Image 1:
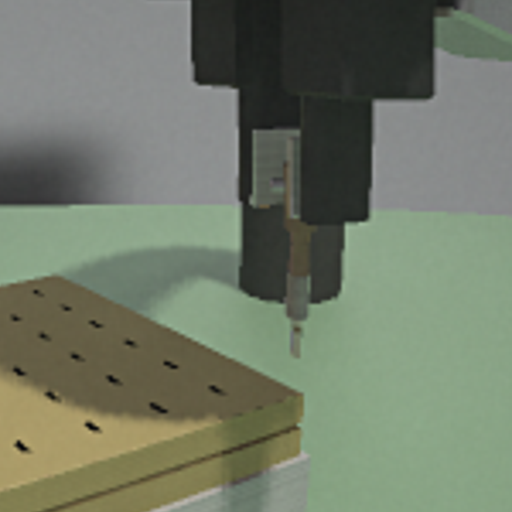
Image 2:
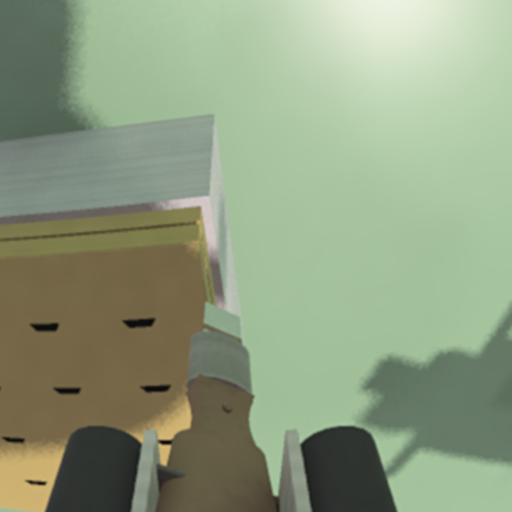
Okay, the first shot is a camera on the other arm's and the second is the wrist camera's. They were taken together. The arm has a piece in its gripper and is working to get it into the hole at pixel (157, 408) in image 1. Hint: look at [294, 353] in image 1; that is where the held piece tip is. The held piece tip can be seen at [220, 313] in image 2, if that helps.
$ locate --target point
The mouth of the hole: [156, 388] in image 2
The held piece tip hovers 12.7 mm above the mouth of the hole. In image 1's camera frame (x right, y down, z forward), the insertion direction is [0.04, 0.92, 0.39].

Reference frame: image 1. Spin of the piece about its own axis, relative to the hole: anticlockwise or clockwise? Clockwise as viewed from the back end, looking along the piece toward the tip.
Clockwise
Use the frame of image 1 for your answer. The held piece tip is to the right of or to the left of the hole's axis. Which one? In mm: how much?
Right, 31 mm
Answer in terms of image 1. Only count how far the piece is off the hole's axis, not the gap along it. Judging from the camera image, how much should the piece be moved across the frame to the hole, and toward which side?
31 mm toward the left
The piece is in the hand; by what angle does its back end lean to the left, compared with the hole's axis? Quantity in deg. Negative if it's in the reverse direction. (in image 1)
0
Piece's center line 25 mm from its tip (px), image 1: [299, 244]
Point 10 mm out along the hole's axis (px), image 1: [156, 367]
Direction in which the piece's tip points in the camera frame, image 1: [0.04, 0.92, 0.39]
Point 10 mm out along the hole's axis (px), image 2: [150, 422]
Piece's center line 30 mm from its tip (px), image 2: [220, 461]
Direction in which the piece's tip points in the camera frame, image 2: [0.00, -0.24, 0.97]
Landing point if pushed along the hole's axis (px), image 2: [220, 273]
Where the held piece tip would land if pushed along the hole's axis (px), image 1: [291, 405]
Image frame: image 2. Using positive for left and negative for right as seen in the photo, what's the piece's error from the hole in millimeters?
-10 mm
